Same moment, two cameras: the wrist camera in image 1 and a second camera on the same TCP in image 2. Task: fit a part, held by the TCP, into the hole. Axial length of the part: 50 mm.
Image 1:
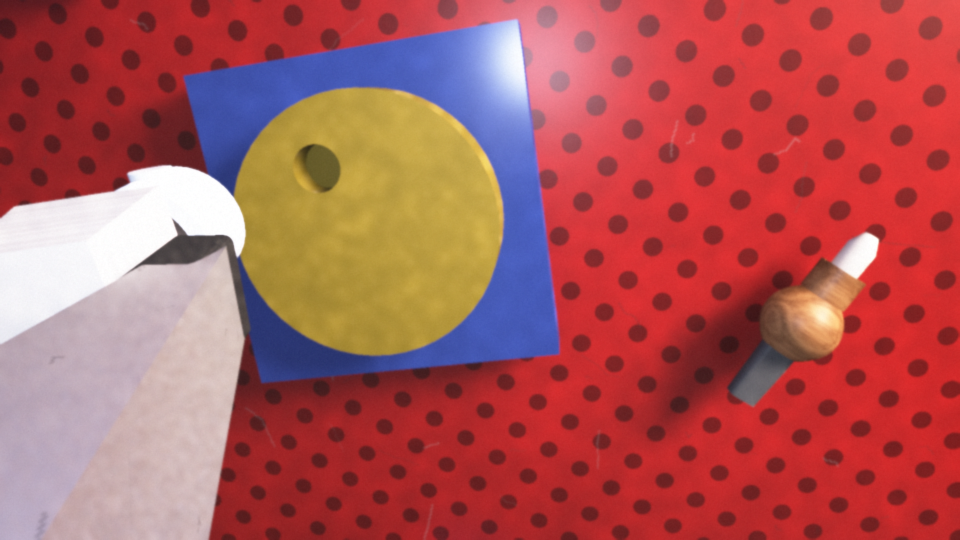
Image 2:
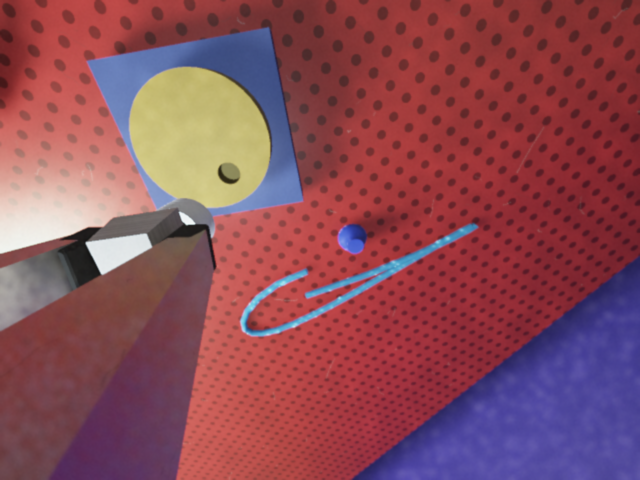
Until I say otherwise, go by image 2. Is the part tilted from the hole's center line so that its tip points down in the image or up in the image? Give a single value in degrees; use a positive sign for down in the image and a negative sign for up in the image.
7
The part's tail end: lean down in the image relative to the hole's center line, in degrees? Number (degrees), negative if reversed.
-7
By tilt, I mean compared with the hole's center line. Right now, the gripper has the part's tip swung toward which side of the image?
Right
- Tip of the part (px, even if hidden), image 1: (209,207)
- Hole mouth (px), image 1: (316,168)
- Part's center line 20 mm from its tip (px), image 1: (162,241)
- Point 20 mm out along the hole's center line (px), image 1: (290,178)
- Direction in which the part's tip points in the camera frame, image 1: [0.03, -0.38, 0.92]
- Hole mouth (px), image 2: (229,173)
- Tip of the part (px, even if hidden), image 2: (199,215)
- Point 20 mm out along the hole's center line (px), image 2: (221,183)
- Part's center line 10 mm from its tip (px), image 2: (189,222)
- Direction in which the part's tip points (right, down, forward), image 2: [0.02, -0.39, 0.92]
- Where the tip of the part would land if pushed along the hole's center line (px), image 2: (228,173)
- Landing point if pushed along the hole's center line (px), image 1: (317,168)
